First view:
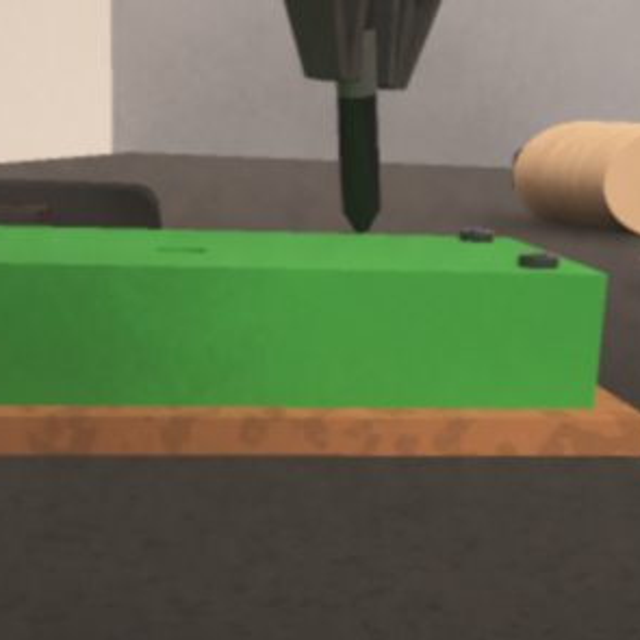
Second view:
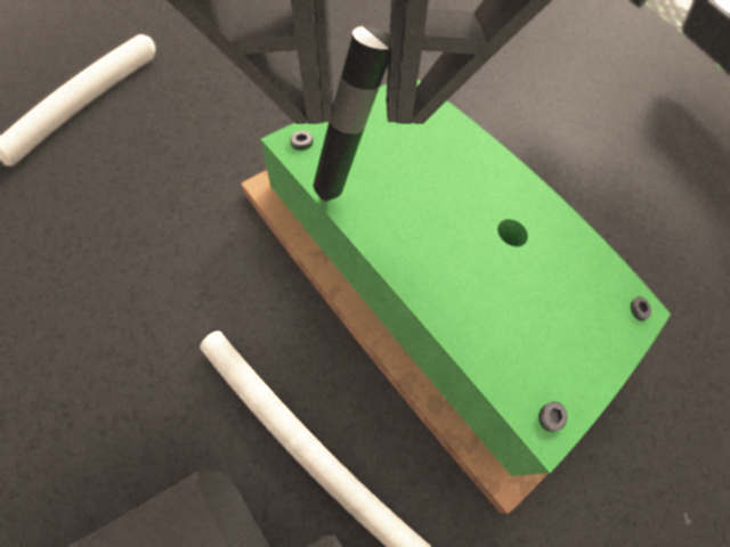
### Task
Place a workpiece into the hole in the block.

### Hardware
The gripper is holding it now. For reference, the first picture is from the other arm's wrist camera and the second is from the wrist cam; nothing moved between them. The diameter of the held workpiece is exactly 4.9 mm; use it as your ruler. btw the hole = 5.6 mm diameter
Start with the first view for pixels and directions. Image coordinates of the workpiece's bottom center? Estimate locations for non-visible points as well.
(362, 232)
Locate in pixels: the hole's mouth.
(181, 250)
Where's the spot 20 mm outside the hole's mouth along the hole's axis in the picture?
(182, 49)
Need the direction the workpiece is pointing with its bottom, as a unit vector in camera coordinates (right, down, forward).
[0.06, 0.89, 0.46]
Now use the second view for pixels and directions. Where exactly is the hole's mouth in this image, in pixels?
(512, 232)
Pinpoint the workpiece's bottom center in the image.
(324, 198)
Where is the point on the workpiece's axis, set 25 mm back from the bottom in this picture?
(364, 69)
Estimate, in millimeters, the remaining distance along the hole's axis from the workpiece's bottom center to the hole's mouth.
0.3 mm
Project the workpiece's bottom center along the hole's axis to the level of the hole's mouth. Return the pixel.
(324, 199)
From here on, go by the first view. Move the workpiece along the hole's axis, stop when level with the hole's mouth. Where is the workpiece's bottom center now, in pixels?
(361, 235)
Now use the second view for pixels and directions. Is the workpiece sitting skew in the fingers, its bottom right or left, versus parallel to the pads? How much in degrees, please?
Left, 14°
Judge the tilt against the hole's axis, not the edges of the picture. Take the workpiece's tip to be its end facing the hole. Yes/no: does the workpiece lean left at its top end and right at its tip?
no
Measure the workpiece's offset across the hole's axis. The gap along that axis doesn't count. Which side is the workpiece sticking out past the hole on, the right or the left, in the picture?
left
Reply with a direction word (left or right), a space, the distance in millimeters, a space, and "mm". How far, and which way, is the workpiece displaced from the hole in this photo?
left 30.9 mm
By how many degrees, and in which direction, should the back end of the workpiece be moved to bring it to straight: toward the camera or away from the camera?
4°, toward the camera
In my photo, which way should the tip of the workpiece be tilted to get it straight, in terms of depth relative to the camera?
Away from the camera
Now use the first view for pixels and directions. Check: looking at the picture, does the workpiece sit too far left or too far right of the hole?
Too far right
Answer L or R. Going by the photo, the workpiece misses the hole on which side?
R
